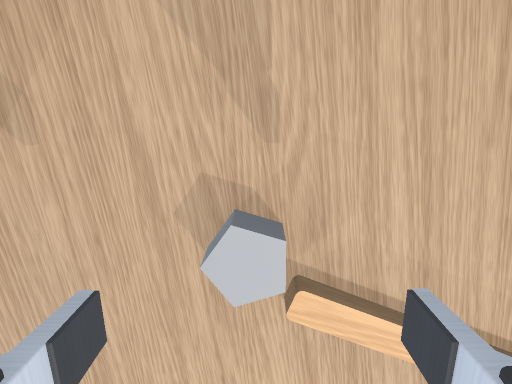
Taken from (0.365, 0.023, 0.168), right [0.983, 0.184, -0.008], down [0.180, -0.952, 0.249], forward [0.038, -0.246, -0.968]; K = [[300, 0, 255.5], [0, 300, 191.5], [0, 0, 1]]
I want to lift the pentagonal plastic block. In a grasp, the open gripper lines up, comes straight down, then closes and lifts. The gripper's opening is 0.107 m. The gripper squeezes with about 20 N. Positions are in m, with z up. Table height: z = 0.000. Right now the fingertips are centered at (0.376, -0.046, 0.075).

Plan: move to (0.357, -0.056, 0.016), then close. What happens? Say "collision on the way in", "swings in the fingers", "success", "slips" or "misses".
success
